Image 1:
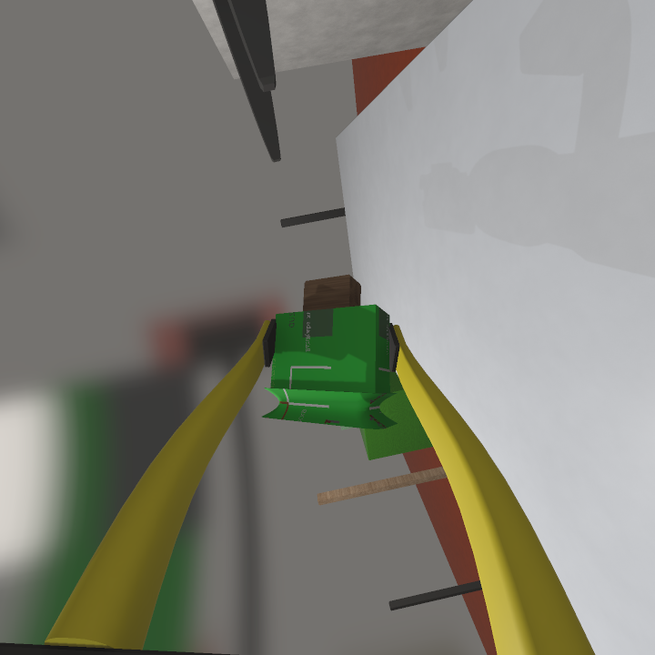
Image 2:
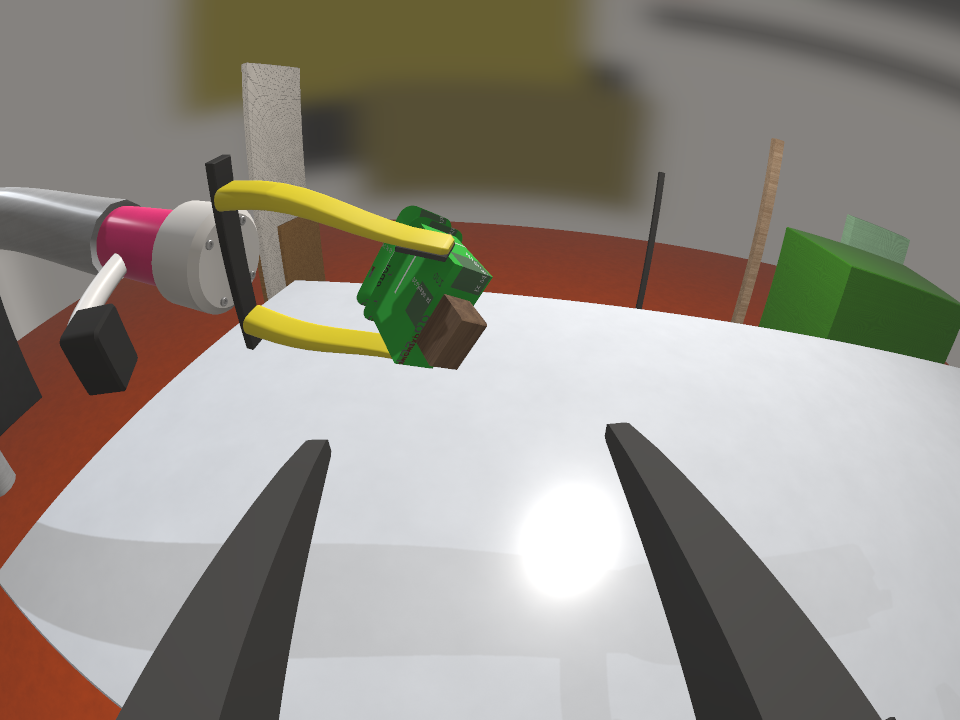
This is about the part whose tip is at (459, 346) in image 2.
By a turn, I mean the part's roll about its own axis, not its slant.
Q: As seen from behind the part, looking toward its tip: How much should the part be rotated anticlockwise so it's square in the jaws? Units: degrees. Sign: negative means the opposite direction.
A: -27
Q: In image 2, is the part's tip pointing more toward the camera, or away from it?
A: Toward
